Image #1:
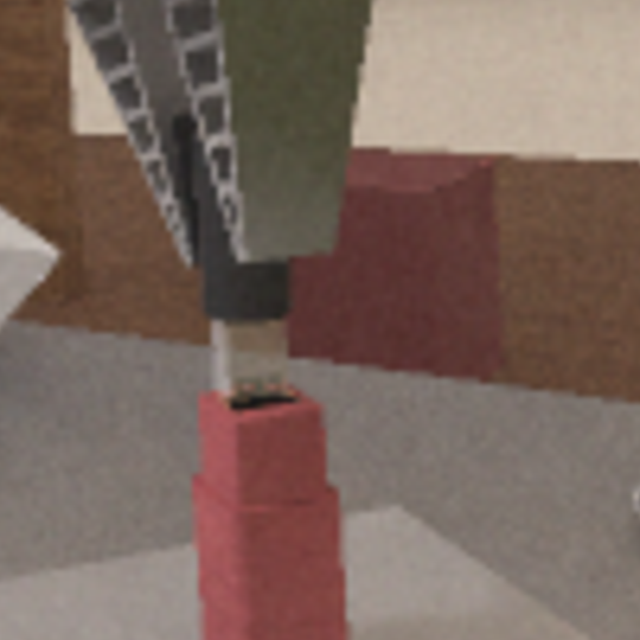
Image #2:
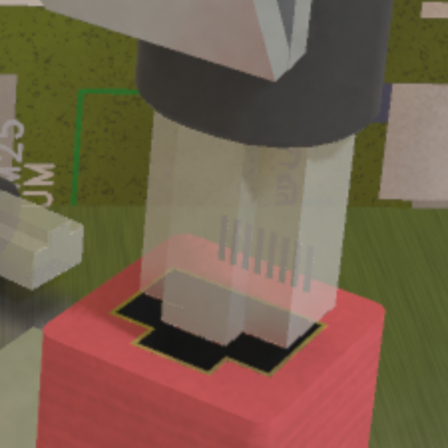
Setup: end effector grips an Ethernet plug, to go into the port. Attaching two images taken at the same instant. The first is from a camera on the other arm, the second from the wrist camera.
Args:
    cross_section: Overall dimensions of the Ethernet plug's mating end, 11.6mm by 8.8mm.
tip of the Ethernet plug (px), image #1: (251, 391)
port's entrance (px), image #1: (259, 401)
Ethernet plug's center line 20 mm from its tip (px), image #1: (246, 285)
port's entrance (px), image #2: (219, 319)
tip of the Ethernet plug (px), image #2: (237, 301)
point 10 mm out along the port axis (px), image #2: (231, 189)
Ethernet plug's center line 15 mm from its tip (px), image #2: (257, 99)
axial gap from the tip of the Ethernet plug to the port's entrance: 1.9 mm
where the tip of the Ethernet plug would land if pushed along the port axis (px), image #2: (235, 326)
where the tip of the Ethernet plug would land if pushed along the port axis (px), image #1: (252, 401)

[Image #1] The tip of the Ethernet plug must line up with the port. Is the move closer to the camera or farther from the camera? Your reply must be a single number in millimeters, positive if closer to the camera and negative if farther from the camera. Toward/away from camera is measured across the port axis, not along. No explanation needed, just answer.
-0.5

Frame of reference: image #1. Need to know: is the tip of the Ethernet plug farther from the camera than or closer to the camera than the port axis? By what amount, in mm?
closer, 0.5 mm

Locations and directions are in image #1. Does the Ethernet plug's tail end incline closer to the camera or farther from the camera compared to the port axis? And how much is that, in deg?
closer, 0.6°

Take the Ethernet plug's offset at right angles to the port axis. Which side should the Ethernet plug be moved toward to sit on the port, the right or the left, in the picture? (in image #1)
right

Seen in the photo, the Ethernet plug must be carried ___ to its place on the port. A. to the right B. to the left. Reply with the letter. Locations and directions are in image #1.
A

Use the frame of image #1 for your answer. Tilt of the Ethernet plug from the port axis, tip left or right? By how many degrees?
left, 0.6°
